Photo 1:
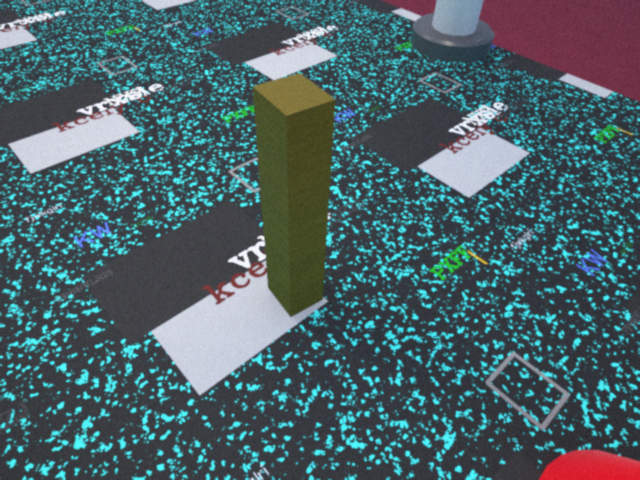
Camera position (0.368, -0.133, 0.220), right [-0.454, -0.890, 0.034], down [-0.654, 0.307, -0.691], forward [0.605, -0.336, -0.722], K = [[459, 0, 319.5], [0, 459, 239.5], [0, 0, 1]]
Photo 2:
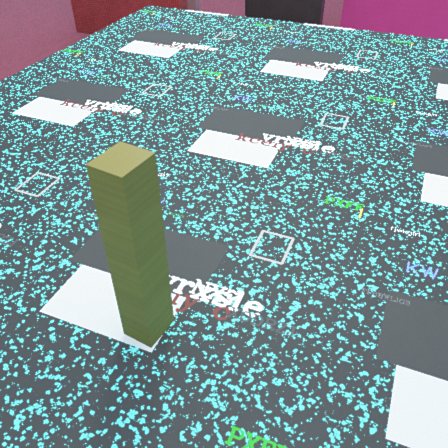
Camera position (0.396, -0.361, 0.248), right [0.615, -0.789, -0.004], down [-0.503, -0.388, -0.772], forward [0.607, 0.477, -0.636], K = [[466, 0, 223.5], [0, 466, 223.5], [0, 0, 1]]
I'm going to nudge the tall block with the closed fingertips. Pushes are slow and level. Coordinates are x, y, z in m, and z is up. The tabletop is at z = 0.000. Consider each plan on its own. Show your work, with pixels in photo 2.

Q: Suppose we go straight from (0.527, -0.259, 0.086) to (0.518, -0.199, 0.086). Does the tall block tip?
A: Center of mass: (137, 255)
Path: (225, 265) to (128, 226)
The push is 0.086 m up, and the edge of the base is 0.011 m past the center of mass.
Tipping takes table friction over about 0.1, and most tables have more.
Answer: Yes.

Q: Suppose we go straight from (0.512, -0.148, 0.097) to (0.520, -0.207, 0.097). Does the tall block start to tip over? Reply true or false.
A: Center of mass: (137, 255)
Path: (56, 183) to (137, 214)
The push is 0.097 m up, and the edge of the base is 0.011 m past the center of mass.
Tipping takes table friction over about 0.1, and most tables have more.
Answer: true
